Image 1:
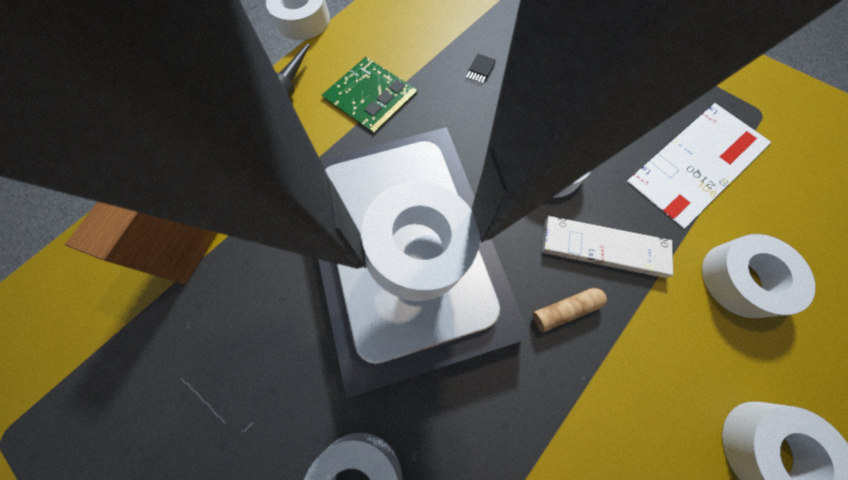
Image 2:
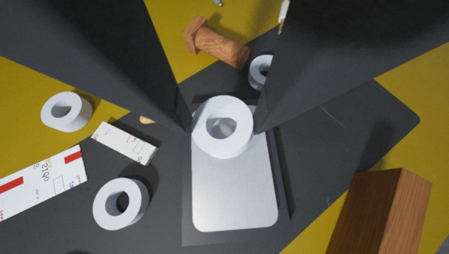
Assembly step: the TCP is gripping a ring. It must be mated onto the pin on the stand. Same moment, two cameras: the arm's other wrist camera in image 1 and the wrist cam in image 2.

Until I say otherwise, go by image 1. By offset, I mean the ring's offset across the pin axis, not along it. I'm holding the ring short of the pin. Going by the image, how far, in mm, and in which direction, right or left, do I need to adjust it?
4.8 mm, right

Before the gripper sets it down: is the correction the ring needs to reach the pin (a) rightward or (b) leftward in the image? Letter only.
a

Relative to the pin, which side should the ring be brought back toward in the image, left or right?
Right

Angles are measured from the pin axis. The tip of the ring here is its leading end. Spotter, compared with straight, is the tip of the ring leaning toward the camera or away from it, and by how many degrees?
Toward the camera, 3.4°

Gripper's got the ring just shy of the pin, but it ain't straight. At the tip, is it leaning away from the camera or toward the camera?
Toward

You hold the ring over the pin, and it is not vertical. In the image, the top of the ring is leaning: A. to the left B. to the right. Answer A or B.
B

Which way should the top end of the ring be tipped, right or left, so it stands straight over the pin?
It should be tipped left.

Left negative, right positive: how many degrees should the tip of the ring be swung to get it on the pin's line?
9.2°

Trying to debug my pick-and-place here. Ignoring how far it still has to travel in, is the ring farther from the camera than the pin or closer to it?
Closer

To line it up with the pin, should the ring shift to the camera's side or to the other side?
the other side
